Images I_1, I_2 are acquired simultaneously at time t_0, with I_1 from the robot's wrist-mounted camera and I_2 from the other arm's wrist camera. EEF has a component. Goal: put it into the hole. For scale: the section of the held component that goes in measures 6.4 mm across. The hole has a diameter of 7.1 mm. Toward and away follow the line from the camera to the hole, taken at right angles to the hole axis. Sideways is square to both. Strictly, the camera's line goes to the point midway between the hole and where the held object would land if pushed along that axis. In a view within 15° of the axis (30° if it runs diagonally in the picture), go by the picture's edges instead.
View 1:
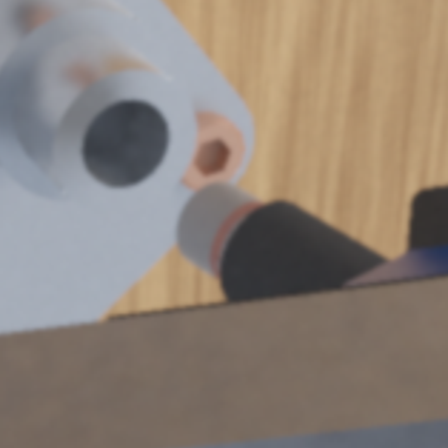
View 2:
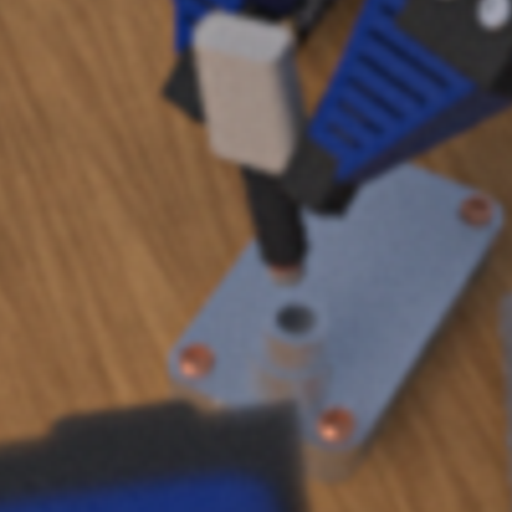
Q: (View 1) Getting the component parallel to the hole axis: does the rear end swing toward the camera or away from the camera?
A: toward
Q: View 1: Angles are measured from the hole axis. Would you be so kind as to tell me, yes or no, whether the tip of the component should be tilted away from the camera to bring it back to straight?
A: Yes
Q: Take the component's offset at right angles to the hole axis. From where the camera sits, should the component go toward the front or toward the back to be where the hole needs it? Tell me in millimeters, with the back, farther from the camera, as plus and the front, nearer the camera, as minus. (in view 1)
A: -2 mm
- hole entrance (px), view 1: (126, 144)
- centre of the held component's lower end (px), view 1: (208, 221)
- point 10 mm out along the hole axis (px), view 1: (189, 201)
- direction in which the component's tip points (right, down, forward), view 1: [-0.74, -0.47, 0.48]
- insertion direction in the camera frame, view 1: [-0.58, -0.52, 0.63]
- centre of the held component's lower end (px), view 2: (289, 273)
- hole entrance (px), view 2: (296, 319)
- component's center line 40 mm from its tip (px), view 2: (251, 91)
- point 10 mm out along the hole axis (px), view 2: (301, 279)
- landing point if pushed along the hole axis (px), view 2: (284, 314)
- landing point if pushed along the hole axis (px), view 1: (144, 163)
